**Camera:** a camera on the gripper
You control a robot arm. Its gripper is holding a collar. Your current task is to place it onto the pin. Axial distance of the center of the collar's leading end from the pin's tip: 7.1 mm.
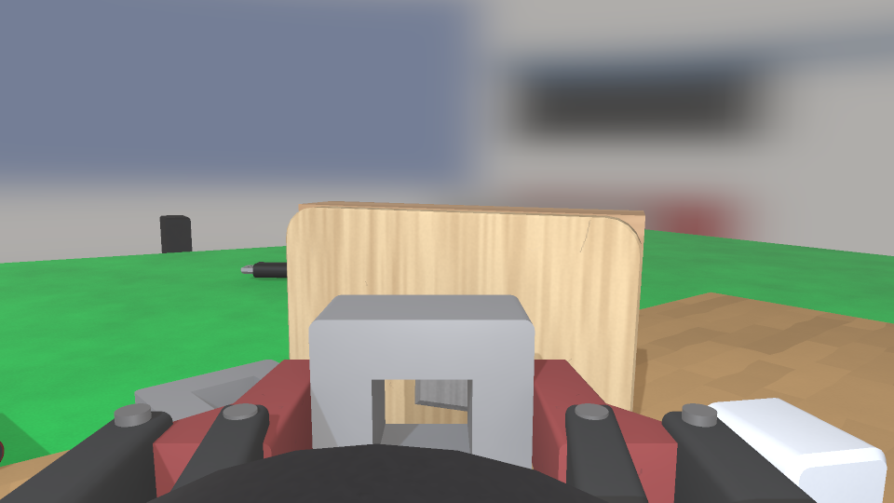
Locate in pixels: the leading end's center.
[426, 384]
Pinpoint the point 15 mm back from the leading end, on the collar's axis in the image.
[423, 413]
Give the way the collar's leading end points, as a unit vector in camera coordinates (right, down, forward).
[0.00, -0.15, 0.99]
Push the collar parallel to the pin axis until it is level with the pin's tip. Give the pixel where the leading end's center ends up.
[436, 373]
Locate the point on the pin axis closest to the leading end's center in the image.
[435, 389]
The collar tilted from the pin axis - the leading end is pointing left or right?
left
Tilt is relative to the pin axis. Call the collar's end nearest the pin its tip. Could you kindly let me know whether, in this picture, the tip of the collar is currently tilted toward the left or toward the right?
The tip is tilted toward the left.
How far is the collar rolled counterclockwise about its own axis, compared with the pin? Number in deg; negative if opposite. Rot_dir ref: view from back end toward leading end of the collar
1
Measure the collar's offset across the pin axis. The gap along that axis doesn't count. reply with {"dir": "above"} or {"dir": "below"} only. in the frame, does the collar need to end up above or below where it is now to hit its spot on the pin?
{"dir": "below"}
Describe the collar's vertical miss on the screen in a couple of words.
Too far up
